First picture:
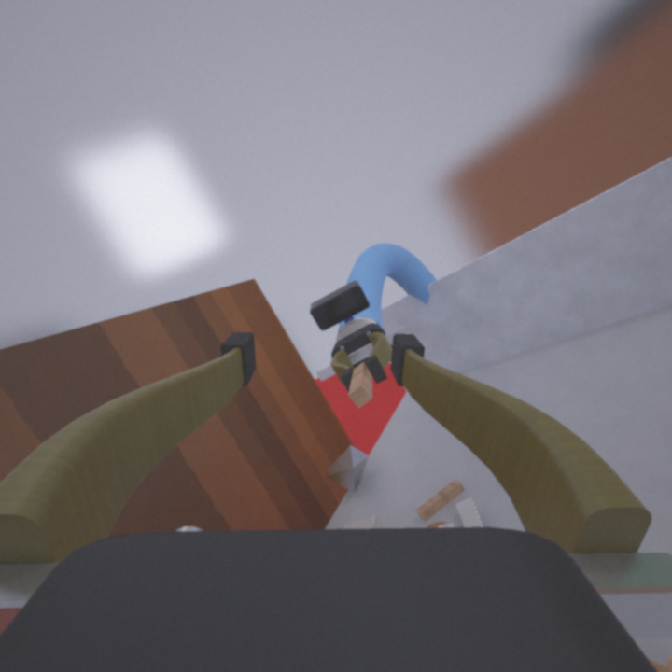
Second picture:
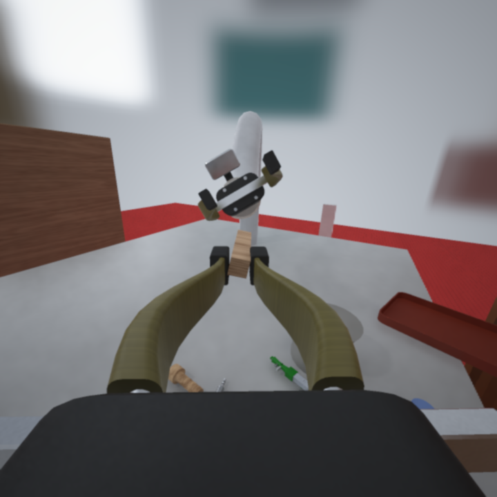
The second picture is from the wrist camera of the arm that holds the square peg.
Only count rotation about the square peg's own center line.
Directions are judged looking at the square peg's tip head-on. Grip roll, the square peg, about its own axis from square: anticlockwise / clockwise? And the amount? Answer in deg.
11° anticlockwise

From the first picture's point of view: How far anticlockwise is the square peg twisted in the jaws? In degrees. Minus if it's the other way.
11

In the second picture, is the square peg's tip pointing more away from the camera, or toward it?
Away
